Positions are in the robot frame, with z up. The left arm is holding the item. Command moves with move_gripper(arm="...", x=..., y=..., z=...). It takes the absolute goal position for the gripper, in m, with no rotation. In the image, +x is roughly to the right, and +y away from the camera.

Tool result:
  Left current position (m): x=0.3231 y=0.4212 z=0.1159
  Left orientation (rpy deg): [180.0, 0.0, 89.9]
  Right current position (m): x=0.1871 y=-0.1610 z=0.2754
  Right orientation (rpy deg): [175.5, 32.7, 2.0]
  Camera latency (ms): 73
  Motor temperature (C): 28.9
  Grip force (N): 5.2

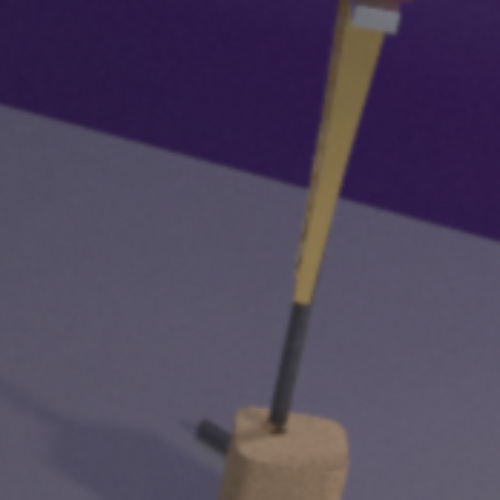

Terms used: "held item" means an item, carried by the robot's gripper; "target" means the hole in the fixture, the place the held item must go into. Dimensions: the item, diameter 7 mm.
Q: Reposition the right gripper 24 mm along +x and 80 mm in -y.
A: move_gripper(arm="right", x=0.2111, y=-0.2410, z=0.2754)
